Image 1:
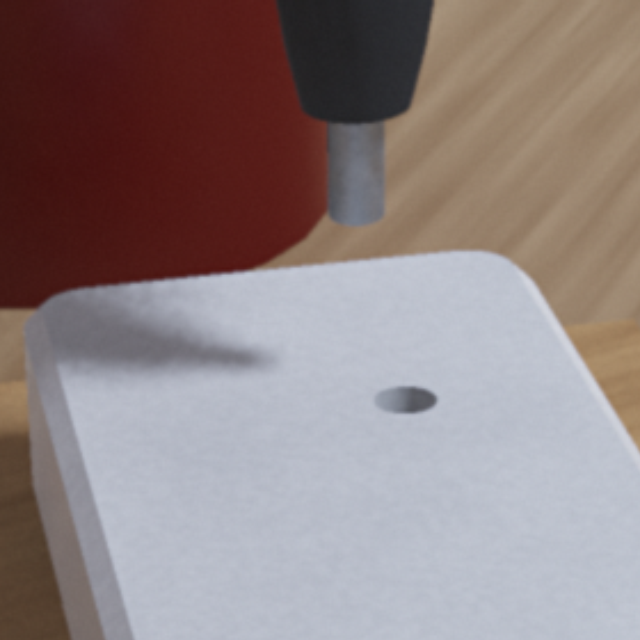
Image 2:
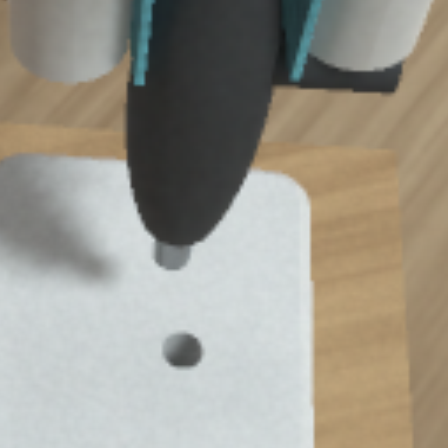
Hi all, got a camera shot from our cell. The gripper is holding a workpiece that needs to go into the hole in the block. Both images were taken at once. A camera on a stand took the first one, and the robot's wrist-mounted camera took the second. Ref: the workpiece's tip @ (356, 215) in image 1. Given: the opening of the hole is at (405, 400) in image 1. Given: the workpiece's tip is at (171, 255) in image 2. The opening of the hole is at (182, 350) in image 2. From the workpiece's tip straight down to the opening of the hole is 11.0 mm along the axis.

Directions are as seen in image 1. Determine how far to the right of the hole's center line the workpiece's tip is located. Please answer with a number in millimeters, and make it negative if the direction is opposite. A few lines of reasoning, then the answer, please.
Tip at (356, 215), hole at (405, 400)
Gap along the axis ≈ 11.0 mm
Pushed straight in, it lands at (357, 374)
Its miss has a component of 48.2 px to the left
Scale that way ≈ 15.66 px/mm
Offset = 48.2 / 15.66 = 3.1 mm
=> -3.1
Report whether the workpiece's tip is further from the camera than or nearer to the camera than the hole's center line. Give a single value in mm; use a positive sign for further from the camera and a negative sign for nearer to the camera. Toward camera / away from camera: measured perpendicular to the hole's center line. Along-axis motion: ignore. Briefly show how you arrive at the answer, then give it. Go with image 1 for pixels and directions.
Image 1: tip at (356, 215), hole at (405, 400)
Image 2: tip at (171, 255), hole at (182, 350)
Let g be the gap along the axis, d the offset away from image 1's camera, and s the offset to the right in image 1
s ≈ -3.1 mm
In image 1 it looks 11.6 mm out along the axis: 0.9 g + 0.44 d = 11.6
In image 2 it looks 8.6 mm out along the axis: 0.45 g + 0.89 d - 0.06 s = 8.6
Solving: g = 11.0 mm, d = 3.9 mm
=> 3.9
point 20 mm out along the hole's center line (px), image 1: (406, 101)
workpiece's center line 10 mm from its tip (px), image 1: (355, 63)
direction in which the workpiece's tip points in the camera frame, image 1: [0.06, 0.86, 0.51]
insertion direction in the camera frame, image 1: [0.06, 0.86, 0.51]
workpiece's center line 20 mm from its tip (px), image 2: (192, 131)
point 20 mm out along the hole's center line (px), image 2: (203, 249)
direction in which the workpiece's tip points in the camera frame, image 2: [0.08, 0.52, 0.85]
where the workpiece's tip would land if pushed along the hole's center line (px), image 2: (162, 309)
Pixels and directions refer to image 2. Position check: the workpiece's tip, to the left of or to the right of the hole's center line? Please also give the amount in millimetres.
left, 2.7 mm
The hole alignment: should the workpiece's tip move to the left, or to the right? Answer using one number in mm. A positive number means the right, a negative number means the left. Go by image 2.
2.7
